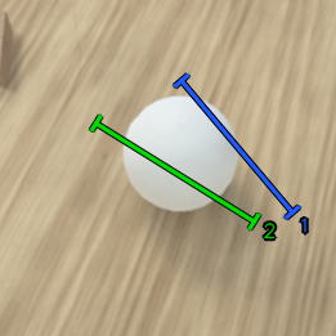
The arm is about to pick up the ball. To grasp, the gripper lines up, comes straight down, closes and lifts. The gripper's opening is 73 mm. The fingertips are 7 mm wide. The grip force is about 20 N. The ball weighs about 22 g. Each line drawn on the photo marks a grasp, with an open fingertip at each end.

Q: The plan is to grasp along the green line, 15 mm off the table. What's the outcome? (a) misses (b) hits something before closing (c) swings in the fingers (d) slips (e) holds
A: e
